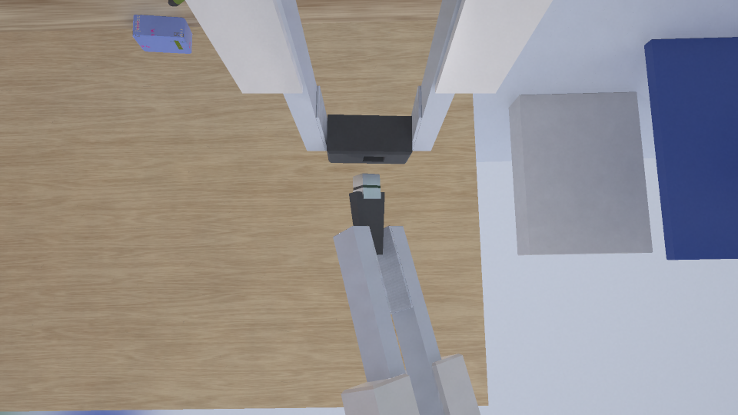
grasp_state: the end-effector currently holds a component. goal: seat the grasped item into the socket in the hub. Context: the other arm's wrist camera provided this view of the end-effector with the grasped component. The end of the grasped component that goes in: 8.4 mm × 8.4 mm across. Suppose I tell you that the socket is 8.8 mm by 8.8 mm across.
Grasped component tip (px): (366, 175)
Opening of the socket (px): (373, 159)
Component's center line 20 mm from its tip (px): (368, 222)
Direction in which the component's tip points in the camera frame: [-0.05, -0.99, 0.09]
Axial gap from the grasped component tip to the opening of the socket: 7 mm
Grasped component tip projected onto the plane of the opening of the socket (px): (366, 159)
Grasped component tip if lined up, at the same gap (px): (373, 174)
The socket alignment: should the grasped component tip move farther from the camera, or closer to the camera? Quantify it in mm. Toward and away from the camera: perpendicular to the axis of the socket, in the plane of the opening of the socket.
Closer, 1 mm
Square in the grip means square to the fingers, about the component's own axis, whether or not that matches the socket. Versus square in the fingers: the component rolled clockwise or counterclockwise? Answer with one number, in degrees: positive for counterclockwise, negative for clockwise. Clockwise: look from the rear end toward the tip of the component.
+14
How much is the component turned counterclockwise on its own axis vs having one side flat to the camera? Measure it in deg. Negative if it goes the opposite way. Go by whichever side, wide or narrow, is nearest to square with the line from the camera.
-31
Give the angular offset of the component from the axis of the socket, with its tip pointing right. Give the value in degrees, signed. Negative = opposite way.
-3
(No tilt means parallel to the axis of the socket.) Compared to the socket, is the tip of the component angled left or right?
Left.
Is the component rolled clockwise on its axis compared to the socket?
Yes
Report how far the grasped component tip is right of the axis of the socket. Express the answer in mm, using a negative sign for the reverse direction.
-3
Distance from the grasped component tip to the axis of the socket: 3 mm
